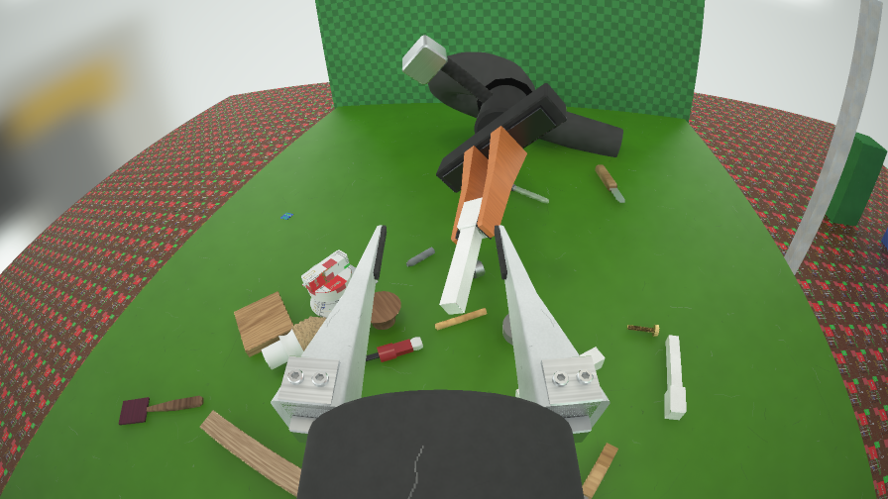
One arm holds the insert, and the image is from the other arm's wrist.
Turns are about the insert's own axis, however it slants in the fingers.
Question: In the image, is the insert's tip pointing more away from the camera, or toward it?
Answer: Toward

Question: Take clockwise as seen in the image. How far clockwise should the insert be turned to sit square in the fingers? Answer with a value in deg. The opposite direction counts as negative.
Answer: -17
